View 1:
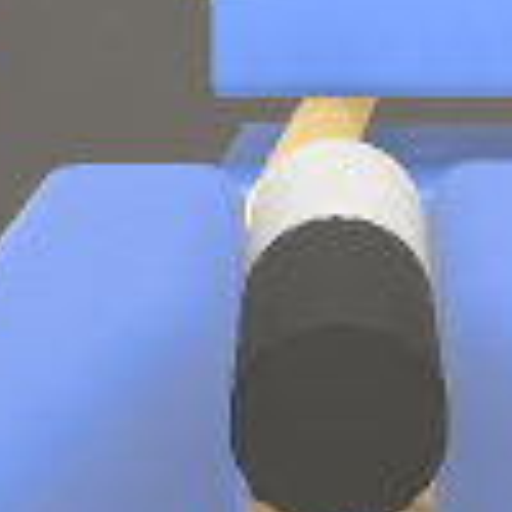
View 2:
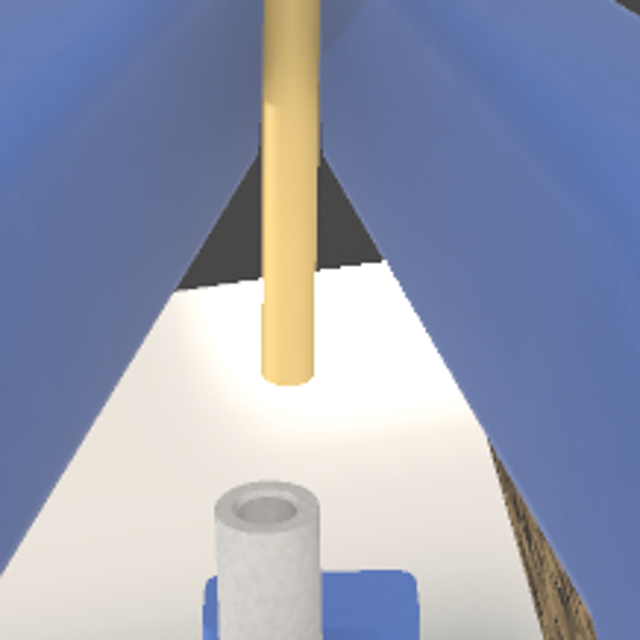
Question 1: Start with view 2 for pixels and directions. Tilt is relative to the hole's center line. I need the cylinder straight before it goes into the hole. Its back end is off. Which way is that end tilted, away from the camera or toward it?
Toward the camera.

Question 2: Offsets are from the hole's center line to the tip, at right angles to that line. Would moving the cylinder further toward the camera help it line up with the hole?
Yes

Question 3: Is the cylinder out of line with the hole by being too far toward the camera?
No

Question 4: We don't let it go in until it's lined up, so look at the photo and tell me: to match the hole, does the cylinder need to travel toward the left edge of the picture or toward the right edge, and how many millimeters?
Toward the left edge, 2 mm

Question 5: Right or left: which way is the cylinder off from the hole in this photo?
It's off to the right.

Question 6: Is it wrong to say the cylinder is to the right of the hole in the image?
No

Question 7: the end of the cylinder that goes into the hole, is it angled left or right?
left

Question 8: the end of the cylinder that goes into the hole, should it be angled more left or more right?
right

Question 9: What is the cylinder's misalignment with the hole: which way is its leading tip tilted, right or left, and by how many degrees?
Left, 2 degrees
